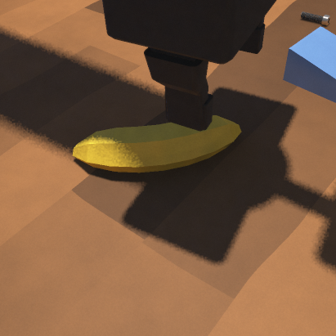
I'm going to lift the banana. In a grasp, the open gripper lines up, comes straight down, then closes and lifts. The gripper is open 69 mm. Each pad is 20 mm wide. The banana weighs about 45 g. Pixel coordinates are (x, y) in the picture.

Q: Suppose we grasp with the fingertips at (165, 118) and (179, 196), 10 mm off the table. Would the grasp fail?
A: No.
